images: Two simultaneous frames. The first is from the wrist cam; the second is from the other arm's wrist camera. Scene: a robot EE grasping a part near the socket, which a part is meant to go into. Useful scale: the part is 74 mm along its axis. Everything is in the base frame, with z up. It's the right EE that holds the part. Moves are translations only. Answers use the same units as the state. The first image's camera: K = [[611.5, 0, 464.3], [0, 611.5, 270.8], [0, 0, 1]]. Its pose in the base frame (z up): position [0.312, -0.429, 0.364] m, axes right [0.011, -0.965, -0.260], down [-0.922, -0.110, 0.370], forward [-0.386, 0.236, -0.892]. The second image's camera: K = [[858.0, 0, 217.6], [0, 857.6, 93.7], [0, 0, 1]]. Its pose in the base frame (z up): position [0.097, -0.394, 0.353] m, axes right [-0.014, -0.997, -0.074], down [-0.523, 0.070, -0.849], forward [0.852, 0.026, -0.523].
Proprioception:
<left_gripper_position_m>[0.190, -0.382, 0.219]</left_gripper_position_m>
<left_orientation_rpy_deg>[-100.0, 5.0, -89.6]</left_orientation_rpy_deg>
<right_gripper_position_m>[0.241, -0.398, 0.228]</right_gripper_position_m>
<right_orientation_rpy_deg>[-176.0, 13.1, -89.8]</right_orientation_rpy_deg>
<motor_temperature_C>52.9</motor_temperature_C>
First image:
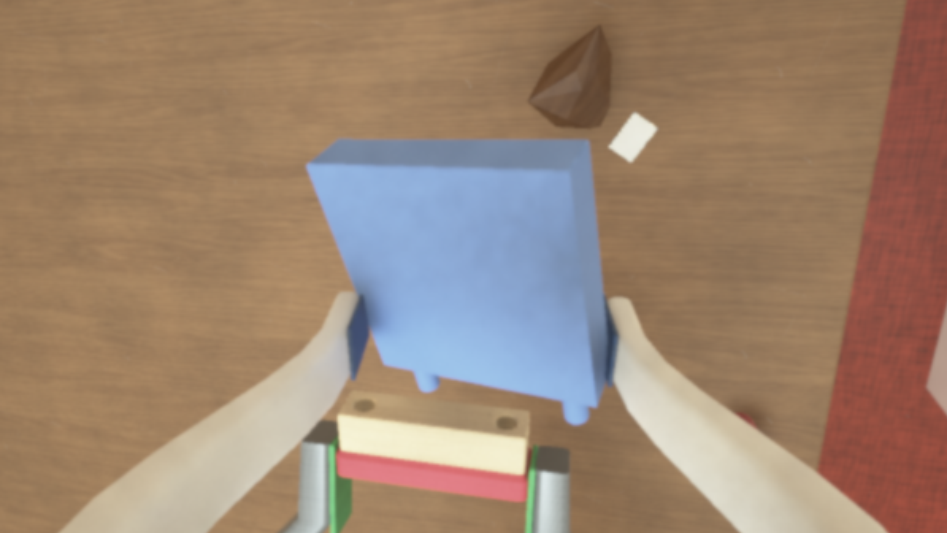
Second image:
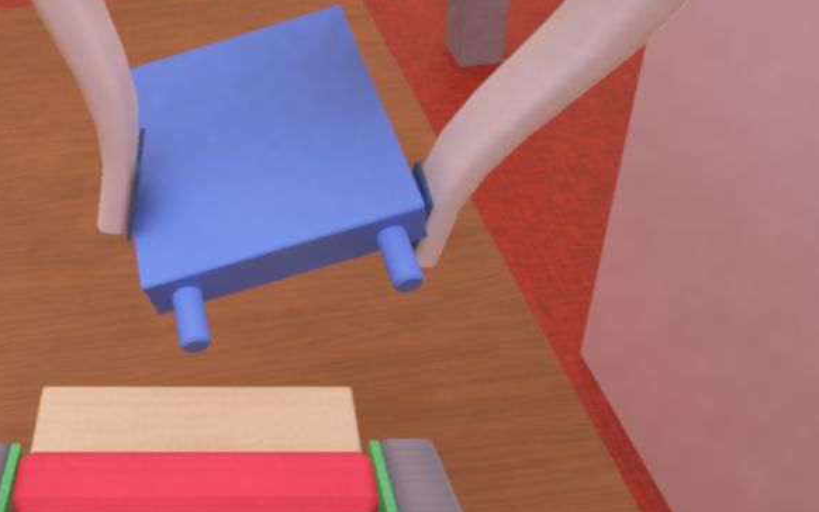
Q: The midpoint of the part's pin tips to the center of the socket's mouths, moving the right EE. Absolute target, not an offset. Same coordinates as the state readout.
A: [0.227, -0.377, 0.220]
